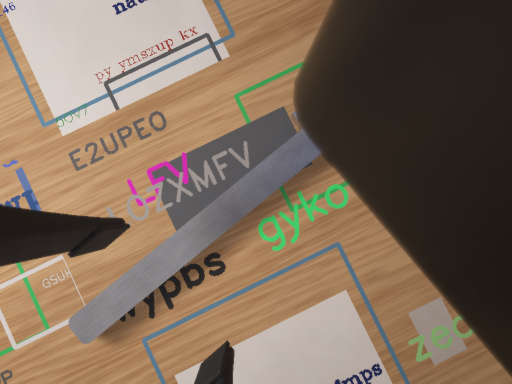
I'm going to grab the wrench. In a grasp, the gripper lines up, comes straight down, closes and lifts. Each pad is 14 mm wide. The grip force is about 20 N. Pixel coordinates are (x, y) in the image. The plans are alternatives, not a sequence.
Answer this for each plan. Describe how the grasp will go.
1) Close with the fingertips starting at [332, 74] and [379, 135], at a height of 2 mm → It swings in the fingers, since they grip too far from its center of mass.
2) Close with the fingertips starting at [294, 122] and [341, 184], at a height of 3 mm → A finger hits the wrench on the way in.
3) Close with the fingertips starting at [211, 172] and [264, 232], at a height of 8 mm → It's held firmly, and lifts cleanly.
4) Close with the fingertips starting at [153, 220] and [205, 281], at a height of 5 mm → It swings in the fingers, since they grip too far from its center of mass.
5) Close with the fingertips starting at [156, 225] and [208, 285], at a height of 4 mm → It swings in the fingers, since they grip too far from its center of mass.
